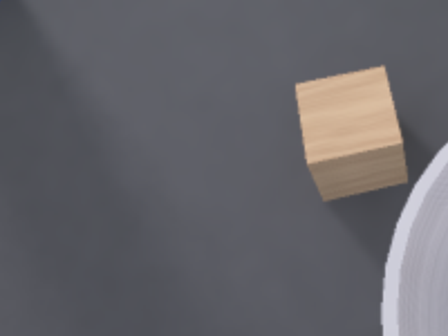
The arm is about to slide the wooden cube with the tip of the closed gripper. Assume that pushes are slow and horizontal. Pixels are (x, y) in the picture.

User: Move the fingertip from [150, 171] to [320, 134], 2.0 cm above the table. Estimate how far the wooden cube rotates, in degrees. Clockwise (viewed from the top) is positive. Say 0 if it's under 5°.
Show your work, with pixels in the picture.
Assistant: In the picture, it goes mostly right.
The center of mass is at [353, 134]. Projected to the push's height, it's at [351, 126].
The push's line passes through the center of mass.
Pushing right, through the center of mass, slides it with almost no turn.
Answer: 0
